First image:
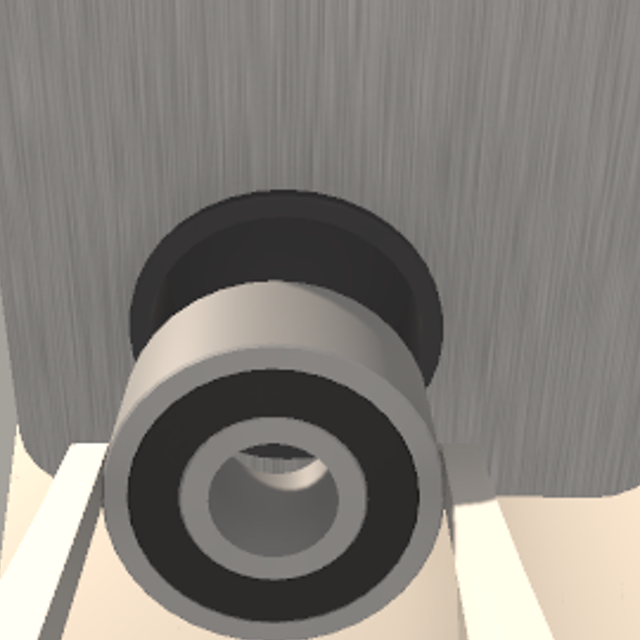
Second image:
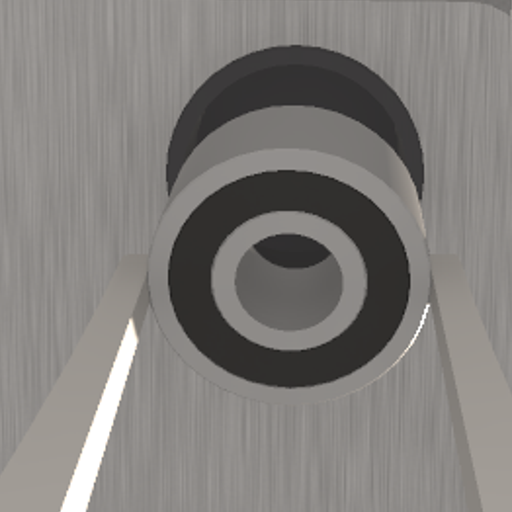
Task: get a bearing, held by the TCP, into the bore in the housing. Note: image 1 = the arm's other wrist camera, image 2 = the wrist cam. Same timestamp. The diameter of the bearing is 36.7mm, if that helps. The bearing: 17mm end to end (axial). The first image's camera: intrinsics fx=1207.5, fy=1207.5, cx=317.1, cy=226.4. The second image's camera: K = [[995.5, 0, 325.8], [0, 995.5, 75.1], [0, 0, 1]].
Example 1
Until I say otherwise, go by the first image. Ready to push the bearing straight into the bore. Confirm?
No. Tilt the bearing's back end 9° away from the viewer, pivoting on its leading end. Shift the bearing 2.3 mm away from the viewer. Then guide it straight in.

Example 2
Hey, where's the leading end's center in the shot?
(276, 423)

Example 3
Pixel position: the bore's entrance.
(286, 337)

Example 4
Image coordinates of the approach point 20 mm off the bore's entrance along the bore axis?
(280, 427)

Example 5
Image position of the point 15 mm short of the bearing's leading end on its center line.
(273, 490)

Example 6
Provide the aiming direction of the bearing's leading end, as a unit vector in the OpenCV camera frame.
[-0.01, -0.33, 0.94]

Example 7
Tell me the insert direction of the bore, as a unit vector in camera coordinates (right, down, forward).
[0.01, -0.47, 0.88]

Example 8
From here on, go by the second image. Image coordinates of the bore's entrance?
(295, 175)

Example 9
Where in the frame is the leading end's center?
(294, 225)

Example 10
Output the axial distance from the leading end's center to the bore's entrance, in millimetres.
22.0 mm

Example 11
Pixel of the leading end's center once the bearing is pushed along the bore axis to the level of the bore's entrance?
(297, 188)

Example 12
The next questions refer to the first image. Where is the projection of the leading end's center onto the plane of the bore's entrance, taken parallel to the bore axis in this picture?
(283, 323)
